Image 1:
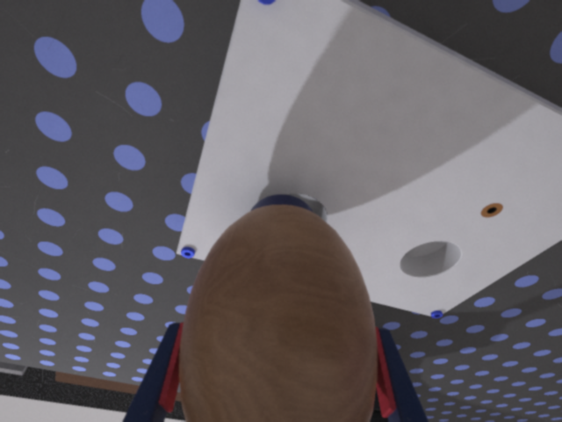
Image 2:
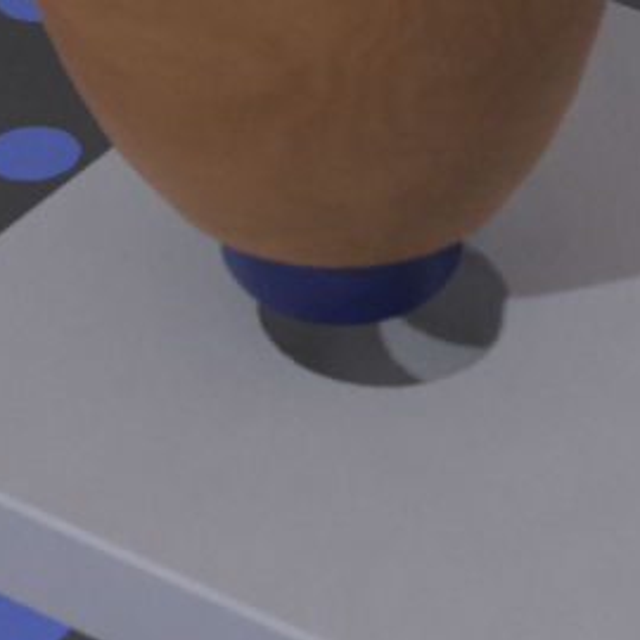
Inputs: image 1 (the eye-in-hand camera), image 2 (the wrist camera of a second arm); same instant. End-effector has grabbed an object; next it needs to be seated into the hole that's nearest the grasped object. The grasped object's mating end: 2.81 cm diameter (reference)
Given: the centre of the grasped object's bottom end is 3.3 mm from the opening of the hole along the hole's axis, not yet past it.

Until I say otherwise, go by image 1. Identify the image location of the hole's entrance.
[294, 219]

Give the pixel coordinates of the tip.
[281, 217]

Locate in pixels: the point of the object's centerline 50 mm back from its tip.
[279, 331]

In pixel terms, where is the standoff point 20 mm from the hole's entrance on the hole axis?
[294, 254]

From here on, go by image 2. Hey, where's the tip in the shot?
[343, 251]

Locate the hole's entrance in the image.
[385, 300]

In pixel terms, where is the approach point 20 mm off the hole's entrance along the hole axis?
[381, 157]

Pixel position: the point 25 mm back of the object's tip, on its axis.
[332, 61]

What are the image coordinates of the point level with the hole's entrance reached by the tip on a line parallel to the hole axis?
[344, 273]

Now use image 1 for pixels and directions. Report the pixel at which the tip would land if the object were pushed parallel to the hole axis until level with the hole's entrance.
[281, 212]

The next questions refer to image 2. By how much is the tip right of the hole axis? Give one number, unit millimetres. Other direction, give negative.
-5

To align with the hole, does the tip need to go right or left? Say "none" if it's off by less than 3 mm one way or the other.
Right

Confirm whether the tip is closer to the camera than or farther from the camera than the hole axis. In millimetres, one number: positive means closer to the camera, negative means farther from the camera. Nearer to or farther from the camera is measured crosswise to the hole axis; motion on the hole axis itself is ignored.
-5

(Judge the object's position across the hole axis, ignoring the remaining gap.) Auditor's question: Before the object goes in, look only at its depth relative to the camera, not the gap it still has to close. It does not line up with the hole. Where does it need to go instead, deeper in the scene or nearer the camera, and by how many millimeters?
Nearer the camera, 5 mm

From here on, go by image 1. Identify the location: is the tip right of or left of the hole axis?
Left

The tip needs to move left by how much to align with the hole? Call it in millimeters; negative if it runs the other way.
-6

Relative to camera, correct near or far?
Far
